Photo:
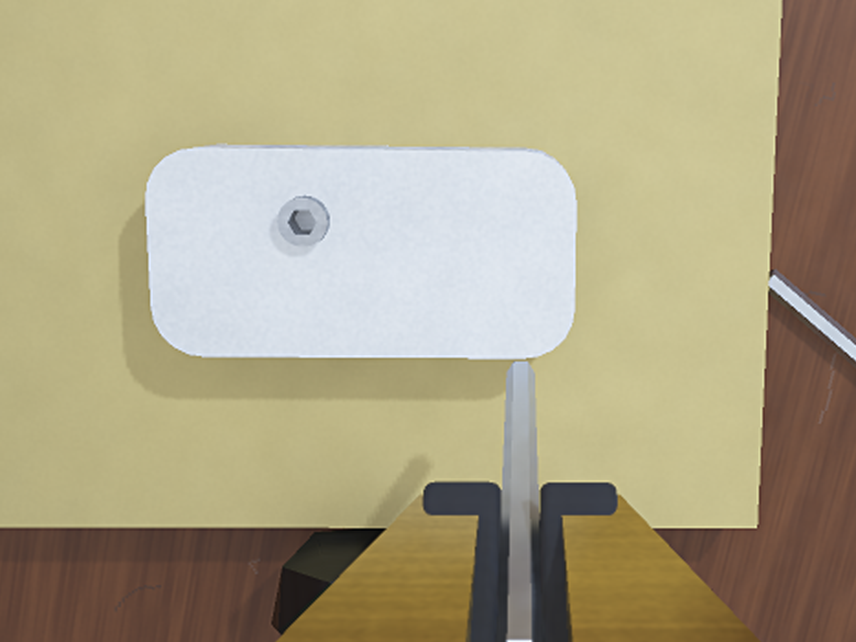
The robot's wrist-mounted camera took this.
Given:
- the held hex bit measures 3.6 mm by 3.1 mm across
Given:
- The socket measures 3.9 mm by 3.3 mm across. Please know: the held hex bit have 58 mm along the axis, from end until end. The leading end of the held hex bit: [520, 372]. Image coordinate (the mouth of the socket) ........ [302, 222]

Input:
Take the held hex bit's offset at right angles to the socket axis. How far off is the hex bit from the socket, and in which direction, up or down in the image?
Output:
18 mm down

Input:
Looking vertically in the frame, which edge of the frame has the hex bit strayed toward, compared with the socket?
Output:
The bottom edge

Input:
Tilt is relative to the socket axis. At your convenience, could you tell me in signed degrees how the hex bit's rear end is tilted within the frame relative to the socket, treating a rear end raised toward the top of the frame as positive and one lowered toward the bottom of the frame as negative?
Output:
-6°

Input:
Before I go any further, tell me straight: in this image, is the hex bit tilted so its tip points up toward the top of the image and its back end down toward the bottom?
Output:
Yes

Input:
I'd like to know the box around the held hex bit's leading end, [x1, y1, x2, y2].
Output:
[507, 360, 533, 383]

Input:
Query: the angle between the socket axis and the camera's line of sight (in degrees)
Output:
14

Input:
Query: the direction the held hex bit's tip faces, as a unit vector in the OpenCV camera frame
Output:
[-0.03, -0.26, 0.97]

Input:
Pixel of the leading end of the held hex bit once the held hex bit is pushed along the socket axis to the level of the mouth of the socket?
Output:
[520, 353]

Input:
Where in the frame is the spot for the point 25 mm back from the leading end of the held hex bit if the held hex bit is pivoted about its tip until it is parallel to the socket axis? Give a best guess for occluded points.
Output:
[520, 436]
